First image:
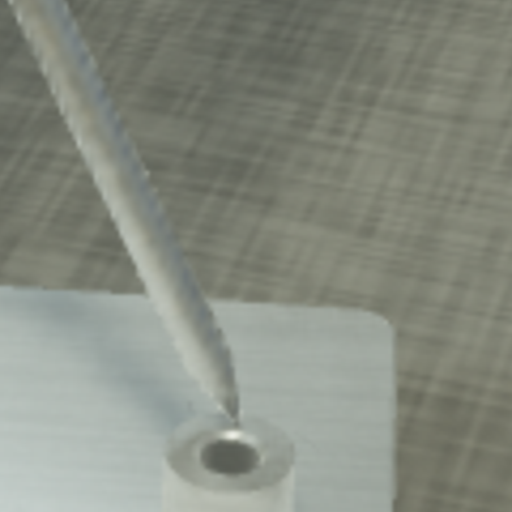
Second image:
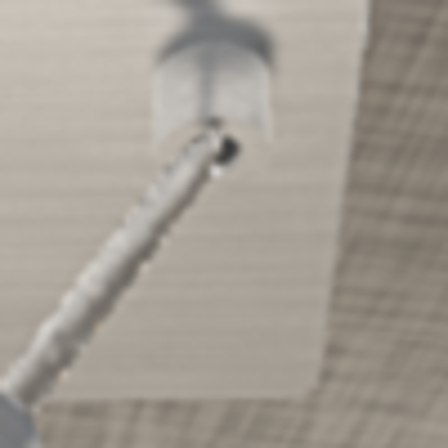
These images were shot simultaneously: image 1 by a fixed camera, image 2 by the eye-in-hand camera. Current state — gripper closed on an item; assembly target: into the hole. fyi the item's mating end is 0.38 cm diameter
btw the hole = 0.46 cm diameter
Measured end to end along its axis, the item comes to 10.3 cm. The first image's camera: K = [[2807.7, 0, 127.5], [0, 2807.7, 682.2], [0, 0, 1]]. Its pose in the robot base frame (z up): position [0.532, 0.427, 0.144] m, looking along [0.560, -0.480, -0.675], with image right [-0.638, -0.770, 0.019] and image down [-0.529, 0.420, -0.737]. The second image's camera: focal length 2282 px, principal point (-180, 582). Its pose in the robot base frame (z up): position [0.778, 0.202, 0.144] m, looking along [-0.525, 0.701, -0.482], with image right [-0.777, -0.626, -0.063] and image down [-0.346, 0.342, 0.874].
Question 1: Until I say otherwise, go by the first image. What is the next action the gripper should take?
Swing the item's rear end 26.6° right and 12.6° closer to the camera, pivoting on its leading end. Move the item 0.5 mm left and 3.4 mm closer to the camera. Then slide it straight in.
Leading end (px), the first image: (238, 422)
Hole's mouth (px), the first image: (229, 452)
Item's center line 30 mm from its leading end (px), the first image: (74, 79)
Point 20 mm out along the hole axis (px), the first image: (241, 233)
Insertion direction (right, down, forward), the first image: [-0.02, 0.74, 0.68]
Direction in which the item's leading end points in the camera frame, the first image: [0.42, 0.80, 0.43]
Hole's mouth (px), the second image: (213, 155)
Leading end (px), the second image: (219, 131)
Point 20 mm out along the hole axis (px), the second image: (218, 340)
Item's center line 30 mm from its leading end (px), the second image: (58, 344)
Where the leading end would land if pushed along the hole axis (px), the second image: (219, 129)
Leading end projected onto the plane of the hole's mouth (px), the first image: (238, 425)

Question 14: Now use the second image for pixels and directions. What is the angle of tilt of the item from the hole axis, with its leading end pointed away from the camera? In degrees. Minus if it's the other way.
13.4

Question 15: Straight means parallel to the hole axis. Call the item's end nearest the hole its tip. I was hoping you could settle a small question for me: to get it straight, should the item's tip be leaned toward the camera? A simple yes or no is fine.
Yes
